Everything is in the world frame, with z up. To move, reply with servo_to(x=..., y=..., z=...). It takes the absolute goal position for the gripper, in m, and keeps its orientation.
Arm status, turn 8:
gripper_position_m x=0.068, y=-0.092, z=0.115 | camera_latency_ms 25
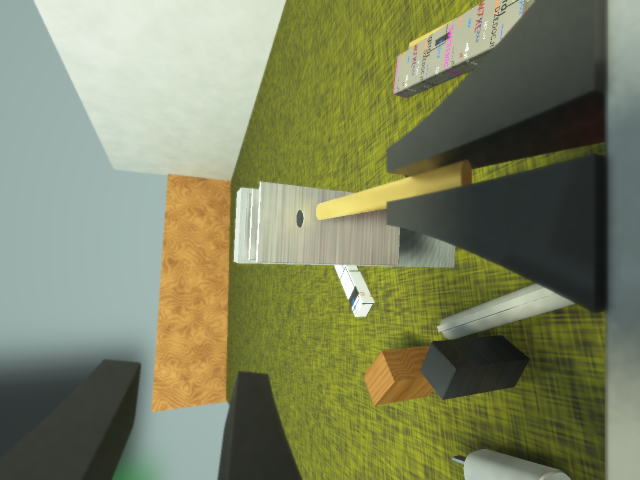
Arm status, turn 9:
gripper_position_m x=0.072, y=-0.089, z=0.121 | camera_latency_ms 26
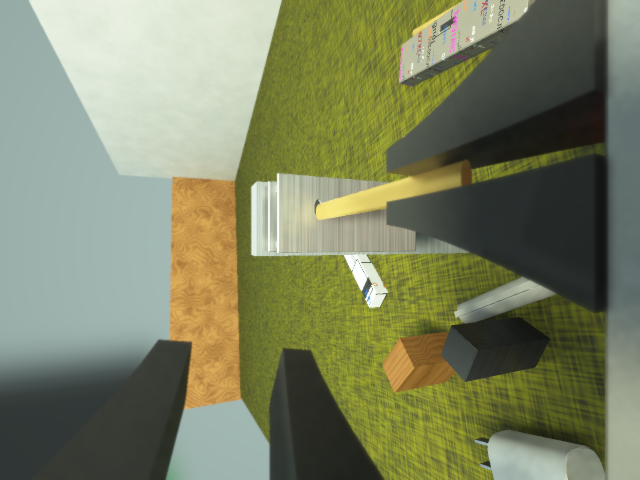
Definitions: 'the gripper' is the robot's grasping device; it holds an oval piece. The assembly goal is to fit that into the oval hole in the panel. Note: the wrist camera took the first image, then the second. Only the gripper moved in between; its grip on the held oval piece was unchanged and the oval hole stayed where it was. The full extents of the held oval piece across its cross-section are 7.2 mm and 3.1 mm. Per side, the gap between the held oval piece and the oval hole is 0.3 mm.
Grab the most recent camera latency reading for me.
26 ms

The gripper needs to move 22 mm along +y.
servo_to(x=0.072, y=-0.067, z=0.121)
